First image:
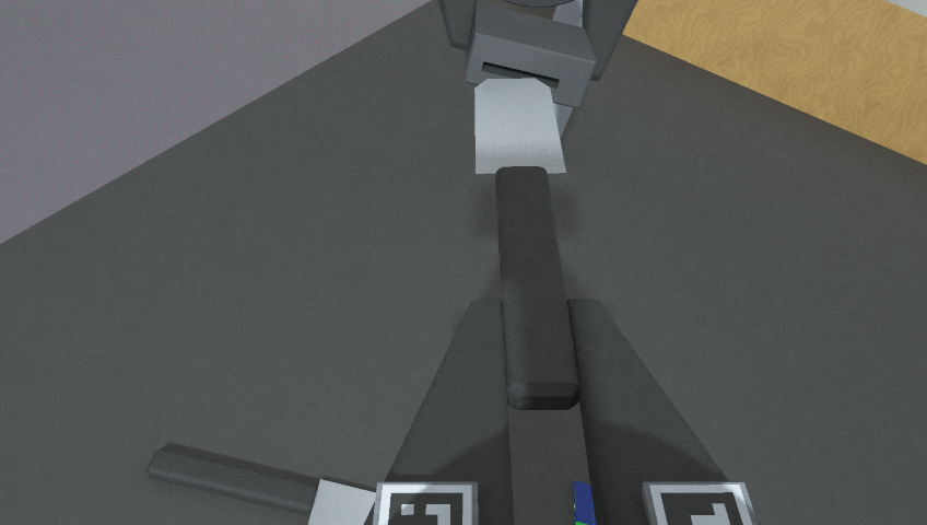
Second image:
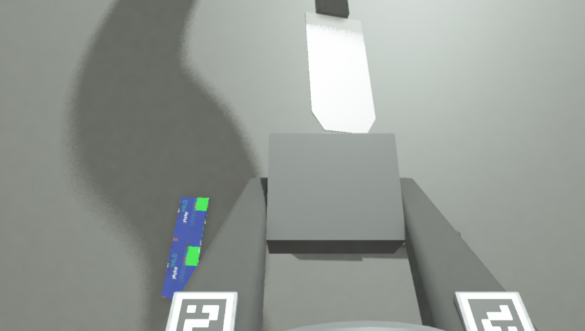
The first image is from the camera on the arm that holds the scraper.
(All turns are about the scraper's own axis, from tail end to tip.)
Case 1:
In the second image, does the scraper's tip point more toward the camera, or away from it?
Toward
